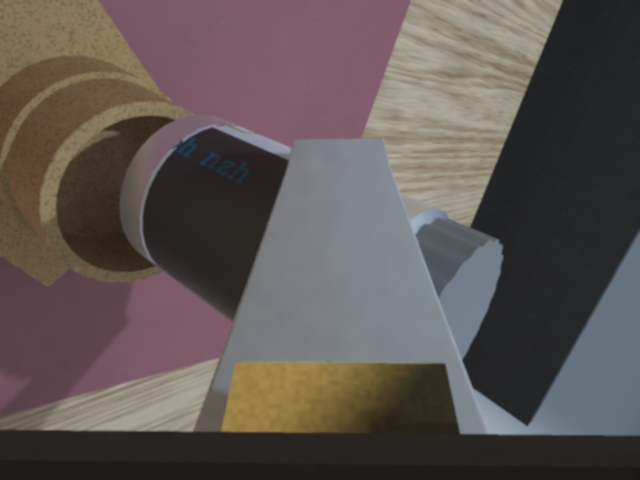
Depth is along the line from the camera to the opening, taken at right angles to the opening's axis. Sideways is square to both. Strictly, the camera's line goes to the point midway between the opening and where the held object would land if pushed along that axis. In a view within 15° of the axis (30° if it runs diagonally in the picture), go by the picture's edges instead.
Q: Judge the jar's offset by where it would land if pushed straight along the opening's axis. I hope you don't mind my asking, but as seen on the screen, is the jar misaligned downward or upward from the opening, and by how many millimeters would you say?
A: Upward, 10.3 mm
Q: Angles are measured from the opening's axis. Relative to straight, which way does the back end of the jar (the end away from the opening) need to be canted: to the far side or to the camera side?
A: Camera side
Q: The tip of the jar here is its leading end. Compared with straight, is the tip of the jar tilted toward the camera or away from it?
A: The tip is tilted 3° toward the camera.
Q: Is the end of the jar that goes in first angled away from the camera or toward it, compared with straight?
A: toward
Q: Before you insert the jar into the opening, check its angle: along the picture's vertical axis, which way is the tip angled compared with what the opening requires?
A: Down
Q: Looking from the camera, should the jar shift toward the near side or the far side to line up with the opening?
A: Near side
